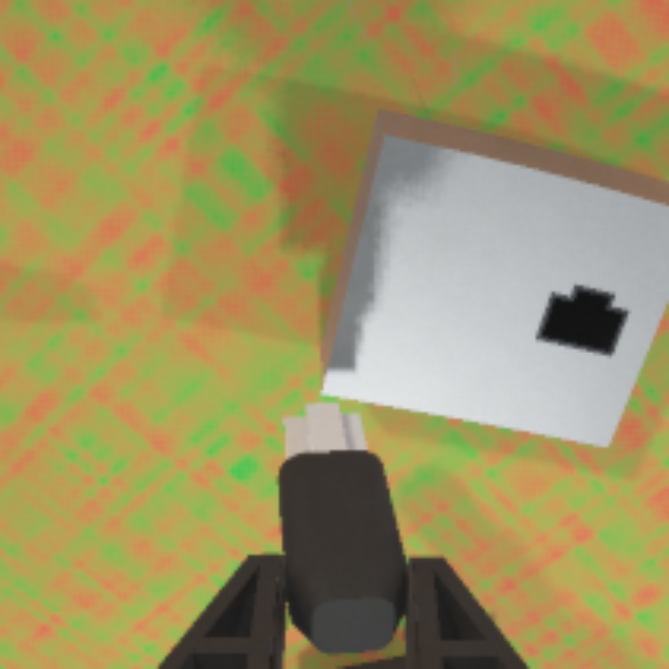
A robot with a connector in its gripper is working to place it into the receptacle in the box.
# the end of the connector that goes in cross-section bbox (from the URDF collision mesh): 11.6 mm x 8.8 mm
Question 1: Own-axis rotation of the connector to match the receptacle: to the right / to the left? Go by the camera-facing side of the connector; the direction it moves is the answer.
right
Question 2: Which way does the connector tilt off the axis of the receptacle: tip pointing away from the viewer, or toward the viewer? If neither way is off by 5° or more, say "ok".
ok
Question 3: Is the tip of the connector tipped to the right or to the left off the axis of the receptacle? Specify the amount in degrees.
left, 4°
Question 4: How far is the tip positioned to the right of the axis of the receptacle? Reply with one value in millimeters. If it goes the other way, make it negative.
-44.5
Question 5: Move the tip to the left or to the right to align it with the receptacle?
right
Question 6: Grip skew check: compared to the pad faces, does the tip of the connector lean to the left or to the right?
left
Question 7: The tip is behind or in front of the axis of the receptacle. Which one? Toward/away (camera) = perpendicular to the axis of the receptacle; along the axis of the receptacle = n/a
behind
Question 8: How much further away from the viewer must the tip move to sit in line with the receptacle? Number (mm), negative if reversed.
-2.1
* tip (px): (321, 432)
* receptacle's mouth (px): (582, 324)
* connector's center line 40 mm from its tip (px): (349, 605)
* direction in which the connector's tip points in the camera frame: [-0.11, -0.63, 0.77]
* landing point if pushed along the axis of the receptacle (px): (321, 399)
